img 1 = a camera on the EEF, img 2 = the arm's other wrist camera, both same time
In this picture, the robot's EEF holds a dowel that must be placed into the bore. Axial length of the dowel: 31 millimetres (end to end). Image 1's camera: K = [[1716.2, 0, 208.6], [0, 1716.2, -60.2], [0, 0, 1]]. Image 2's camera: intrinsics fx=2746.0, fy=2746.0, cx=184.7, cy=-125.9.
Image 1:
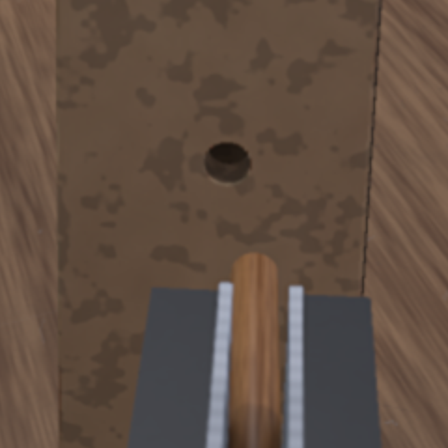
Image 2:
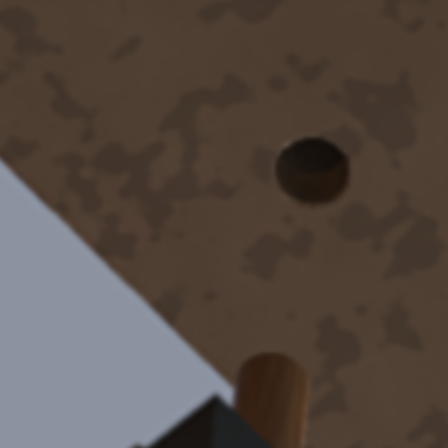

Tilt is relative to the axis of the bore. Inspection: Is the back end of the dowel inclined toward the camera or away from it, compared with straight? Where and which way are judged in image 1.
The back end is inclined 2° away from the camera.
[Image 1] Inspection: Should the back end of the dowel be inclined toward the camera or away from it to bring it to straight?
The back end should be inclined 2° toward the camera.
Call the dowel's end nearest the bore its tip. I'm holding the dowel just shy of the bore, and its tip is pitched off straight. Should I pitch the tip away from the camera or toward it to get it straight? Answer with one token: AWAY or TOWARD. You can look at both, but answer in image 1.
AWAY
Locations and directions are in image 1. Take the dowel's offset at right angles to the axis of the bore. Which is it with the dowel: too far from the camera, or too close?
Too close to the camera, 0.6 mm.
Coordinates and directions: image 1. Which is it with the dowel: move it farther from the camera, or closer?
Move it farther from the camera, 0.6 mm.
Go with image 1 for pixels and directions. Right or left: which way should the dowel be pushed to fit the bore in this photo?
It should be pushed to the left.
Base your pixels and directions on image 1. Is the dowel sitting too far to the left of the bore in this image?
No
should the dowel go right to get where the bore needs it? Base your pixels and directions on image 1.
no
